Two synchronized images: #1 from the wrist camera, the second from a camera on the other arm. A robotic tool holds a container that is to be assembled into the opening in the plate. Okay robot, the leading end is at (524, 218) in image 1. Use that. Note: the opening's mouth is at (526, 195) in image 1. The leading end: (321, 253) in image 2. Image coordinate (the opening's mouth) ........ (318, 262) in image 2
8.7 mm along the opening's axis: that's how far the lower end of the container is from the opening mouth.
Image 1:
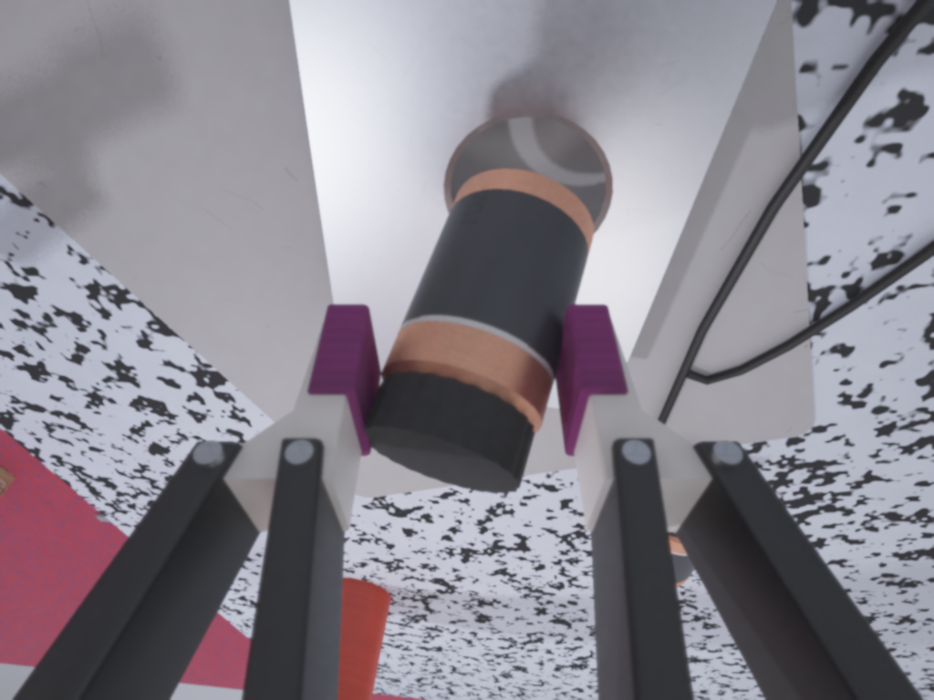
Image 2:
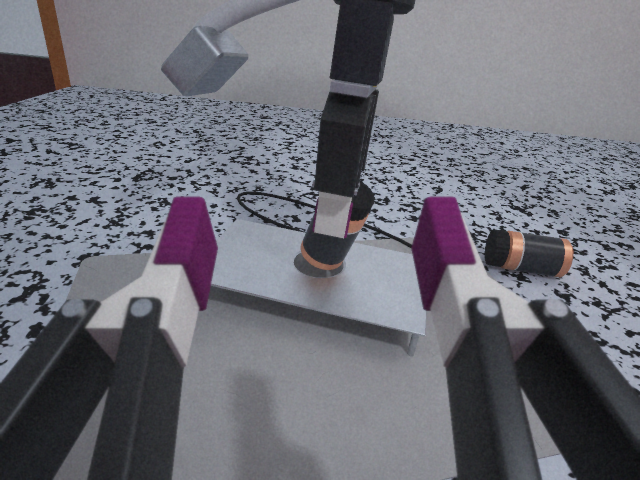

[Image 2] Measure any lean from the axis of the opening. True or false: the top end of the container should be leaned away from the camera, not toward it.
True
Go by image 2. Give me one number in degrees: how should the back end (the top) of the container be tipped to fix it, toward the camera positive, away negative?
-14°
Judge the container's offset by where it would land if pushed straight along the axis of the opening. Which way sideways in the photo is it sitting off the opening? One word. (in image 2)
right
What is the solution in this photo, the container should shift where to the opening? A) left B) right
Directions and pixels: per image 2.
A
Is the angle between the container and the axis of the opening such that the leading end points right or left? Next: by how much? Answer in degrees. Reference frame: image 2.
Left, 15 degrees
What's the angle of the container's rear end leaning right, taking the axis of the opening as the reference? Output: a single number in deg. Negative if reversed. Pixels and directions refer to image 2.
15
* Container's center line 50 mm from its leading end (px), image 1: (465, 387)
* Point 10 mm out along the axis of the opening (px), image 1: (525, 216)
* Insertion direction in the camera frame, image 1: [0.11, -0.73, 0.68]
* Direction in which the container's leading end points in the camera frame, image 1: [0.31, -0.86, 0.42]
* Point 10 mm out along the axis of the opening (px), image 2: (319, 251)
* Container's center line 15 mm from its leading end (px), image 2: (327, 241)
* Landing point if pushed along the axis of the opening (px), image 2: (320, 262)
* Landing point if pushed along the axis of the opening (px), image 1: (526, 200)
